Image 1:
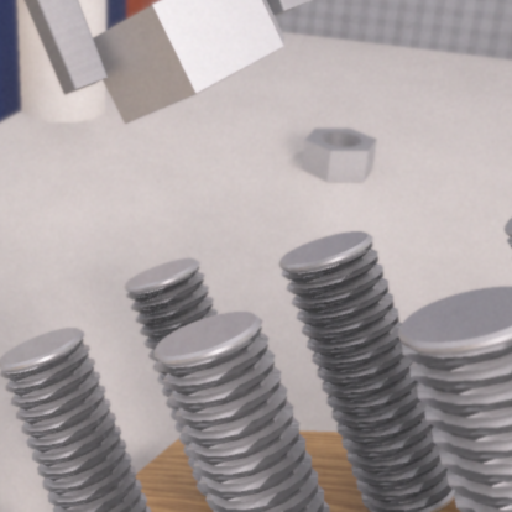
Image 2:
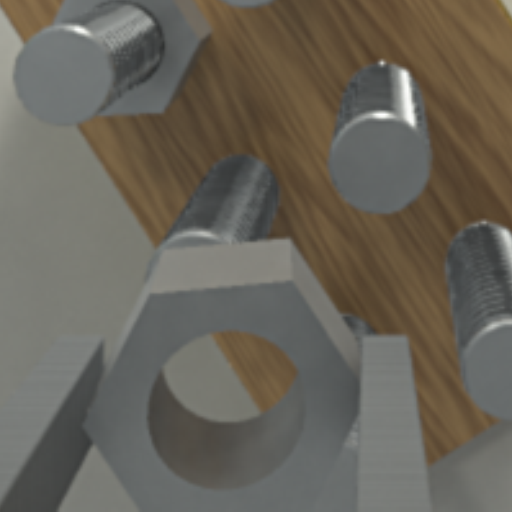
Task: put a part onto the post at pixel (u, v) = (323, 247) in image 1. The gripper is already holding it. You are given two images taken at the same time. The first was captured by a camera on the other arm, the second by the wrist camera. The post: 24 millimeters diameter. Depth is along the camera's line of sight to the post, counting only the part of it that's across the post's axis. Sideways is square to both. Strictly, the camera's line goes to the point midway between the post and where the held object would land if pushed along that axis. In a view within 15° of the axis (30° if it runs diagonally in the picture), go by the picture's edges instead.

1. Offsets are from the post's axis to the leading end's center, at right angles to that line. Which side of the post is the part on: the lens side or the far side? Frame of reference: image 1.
the lens side
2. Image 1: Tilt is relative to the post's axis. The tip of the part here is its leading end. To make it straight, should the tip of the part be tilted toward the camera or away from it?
The tip should be tilted 4° toward the camera.
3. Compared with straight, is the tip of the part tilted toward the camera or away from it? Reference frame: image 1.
The tip is tilted 4° away from the camera.
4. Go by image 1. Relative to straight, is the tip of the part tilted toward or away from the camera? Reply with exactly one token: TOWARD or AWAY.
AWAY
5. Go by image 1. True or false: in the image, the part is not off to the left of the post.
False
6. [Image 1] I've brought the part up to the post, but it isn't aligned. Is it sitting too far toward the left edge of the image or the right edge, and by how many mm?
The left edge, 12.5 mm
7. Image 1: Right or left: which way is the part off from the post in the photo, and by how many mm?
Left, 12.5 mm
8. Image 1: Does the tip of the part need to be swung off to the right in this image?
No.
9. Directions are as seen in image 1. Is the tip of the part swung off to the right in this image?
Yes.
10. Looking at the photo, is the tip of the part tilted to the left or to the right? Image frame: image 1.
To the right.
